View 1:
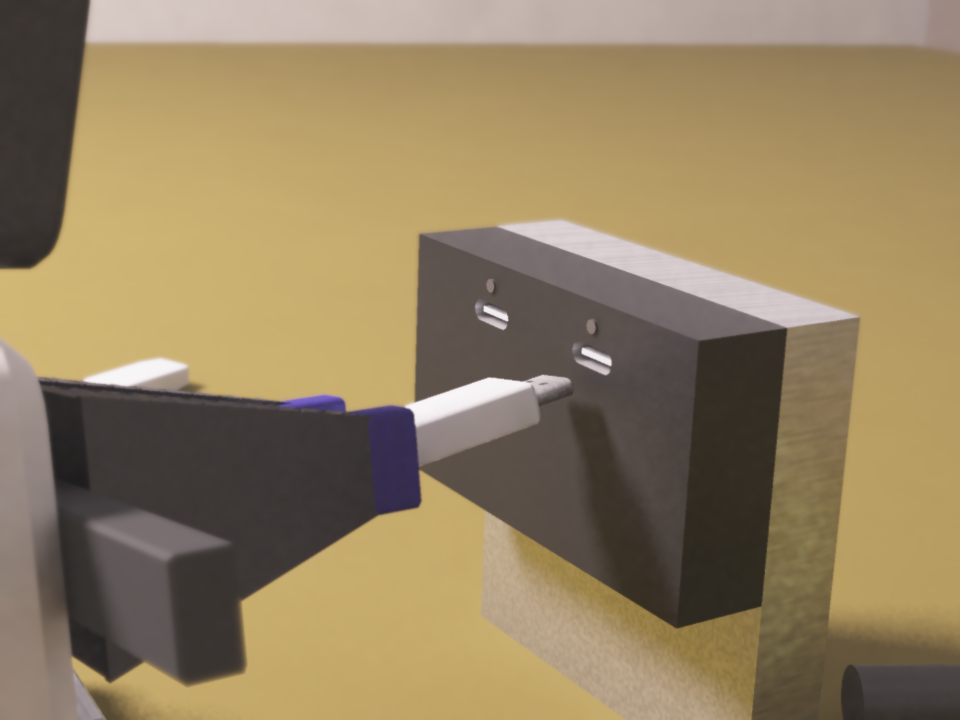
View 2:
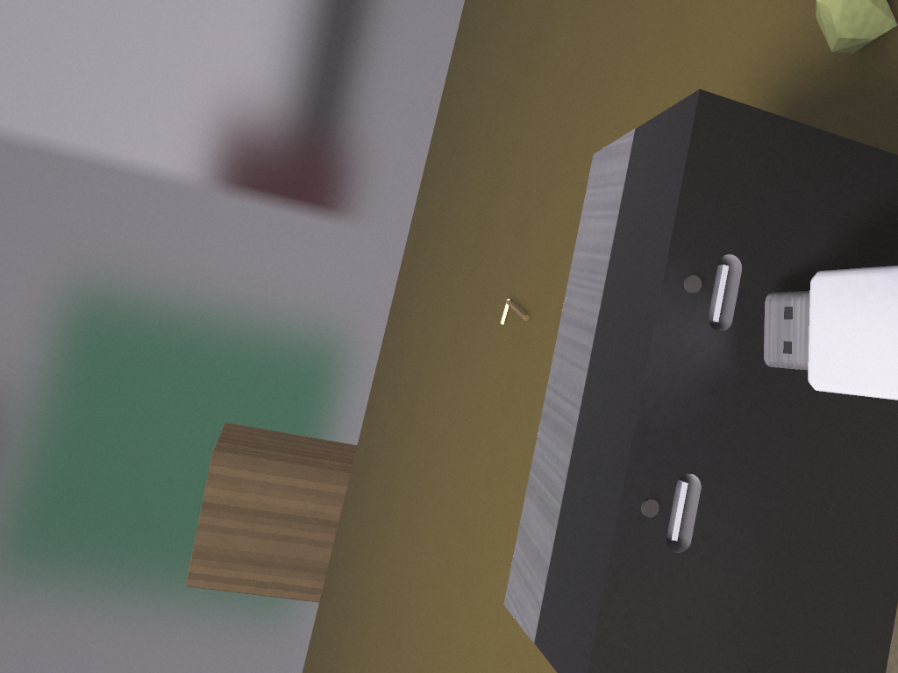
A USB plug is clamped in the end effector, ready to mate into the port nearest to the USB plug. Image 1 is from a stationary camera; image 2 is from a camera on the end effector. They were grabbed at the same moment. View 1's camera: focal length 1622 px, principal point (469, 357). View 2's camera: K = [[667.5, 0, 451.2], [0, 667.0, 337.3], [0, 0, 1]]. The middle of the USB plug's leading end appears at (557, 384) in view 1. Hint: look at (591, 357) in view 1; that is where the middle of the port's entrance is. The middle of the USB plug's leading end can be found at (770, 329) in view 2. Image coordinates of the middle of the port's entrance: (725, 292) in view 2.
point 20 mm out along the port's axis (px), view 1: (467, 375)
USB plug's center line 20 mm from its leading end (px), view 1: (434, 428)
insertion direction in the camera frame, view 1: [0.85, -0.12, 0.52]
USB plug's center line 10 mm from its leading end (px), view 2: (855, 331)
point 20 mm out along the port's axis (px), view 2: (872, 277)
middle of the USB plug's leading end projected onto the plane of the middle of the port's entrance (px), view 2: (753, 329)
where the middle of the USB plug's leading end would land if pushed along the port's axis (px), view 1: (575, 381)
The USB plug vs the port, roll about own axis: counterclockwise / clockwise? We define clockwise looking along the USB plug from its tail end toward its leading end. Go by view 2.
counterclockwise
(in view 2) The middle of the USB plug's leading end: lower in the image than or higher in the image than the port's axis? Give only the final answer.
lower
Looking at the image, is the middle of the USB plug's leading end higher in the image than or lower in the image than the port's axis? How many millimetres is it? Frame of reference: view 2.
lower, 4.4 mm
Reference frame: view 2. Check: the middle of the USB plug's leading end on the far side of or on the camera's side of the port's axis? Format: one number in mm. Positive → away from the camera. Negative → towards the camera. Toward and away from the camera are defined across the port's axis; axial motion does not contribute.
3.4
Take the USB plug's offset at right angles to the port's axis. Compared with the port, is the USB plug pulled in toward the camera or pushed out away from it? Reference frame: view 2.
Pushed out
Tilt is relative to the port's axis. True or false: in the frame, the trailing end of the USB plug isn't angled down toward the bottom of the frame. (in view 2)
False
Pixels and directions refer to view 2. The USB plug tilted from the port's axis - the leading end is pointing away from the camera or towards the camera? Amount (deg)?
towards, 9°
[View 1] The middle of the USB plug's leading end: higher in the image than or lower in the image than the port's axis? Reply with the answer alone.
lower
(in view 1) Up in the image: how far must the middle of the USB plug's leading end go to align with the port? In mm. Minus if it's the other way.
3.0
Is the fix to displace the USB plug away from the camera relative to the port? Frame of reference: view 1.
No
